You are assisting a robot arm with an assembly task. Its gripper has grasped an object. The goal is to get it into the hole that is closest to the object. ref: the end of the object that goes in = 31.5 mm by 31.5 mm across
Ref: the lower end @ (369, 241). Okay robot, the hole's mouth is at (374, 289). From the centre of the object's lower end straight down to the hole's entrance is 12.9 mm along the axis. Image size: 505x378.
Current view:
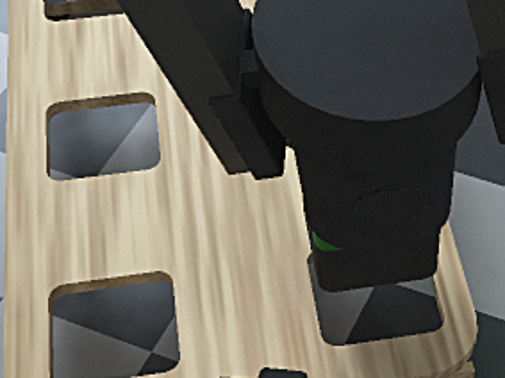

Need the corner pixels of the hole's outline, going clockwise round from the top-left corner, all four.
(304, 250), (421, 234), (447, 329), (323, 348)
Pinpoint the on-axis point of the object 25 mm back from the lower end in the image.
(369, 177)
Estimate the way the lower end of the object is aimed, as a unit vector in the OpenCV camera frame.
[-0.01, 0.57, 0.82]
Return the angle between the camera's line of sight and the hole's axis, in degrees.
37
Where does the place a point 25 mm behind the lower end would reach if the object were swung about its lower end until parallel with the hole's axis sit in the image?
(369, 177)
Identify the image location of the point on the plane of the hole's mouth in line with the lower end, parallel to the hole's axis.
(369, 271)
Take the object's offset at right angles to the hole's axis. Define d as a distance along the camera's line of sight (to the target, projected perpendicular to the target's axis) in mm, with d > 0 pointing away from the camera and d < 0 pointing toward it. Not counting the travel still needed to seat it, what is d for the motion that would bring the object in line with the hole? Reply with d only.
-6.2
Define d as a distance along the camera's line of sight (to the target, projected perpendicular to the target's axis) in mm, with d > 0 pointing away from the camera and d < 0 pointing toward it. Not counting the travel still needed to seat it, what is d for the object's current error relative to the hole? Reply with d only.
6.2
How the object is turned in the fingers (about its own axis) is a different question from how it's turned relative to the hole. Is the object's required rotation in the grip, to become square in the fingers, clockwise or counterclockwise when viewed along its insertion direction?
Clockwise
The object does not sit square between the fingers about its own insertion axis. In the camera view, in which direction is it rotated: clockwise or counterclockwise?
Counterclockwise
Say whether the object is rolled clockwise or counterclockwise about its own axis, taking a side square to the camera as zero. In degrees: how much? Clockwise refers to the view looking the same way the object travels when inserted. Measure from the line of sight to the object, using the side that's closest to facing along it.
10 degrees counterclockwise
